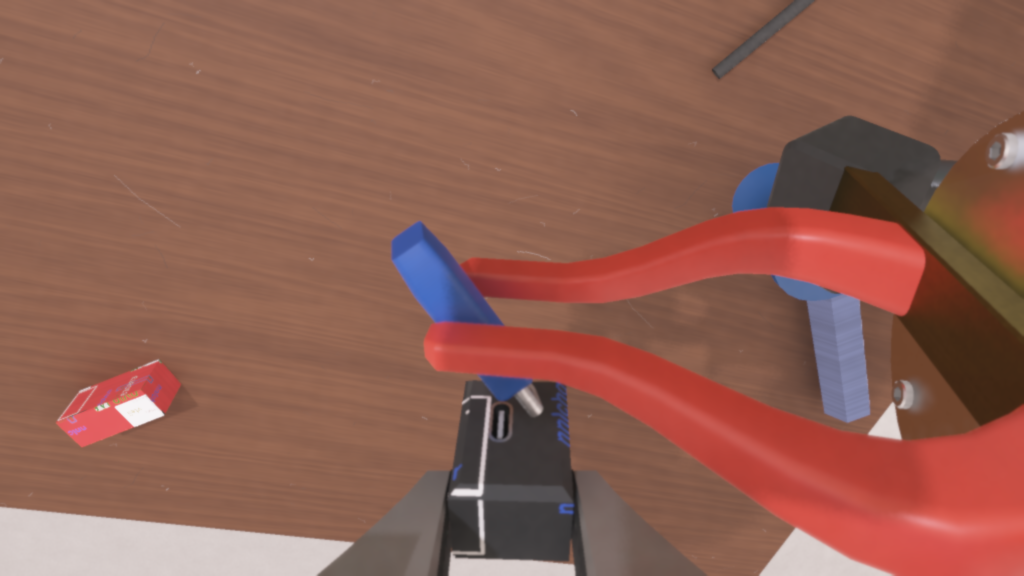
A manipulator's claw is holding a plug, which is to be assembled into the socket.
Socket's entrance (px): [500, 421]
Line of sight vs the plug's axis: 57°
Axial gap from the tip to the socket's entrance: 4.1 mm

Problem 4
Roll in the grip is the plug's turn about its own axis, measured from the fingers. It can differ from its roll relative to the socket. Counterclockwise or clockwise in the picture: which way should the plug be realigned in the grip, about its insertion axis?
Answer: clockwise
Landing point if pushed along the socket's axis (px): [533, 420]

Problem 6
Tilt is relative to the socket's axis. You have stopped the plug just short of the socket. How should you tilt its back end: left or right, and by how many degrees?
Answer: Right, 32°

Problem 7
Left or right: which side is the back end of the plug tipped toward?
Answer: Left

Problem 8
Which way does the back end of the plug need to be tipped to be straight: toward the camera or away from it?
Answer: The back end needs to be tipped toward the camera.
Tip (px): [533, 402]

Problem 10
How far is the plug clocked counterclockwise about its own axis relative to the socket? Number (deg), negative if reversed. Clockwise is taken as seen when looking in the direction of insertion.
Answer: +15

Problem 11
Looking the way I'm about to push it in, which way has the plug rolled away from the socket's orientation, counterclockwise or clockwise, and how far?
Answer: Counterclockwise, 15°.
